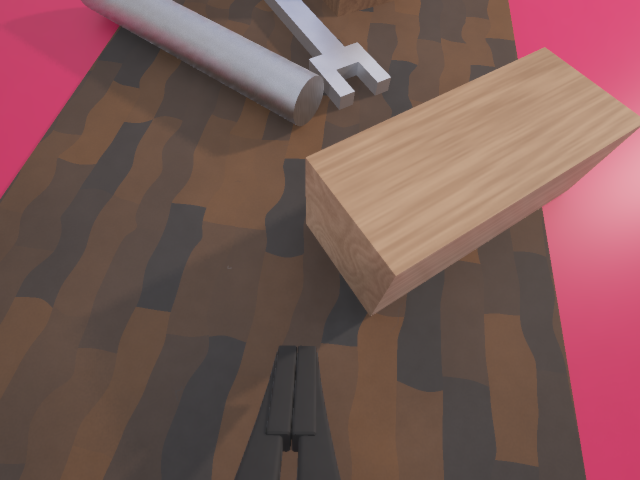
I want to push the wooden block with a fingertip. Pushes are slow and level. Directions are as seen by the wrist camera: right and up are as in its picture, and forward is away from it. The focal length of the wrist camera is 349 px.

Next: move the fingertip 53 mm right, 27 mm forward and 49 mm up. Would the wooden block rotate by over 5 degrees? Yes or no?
No

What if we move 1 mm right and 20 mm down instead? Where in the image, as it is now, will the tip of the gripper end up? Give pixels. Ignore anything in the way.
[298, 403]

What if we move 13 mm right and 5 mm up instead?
[329, 340]
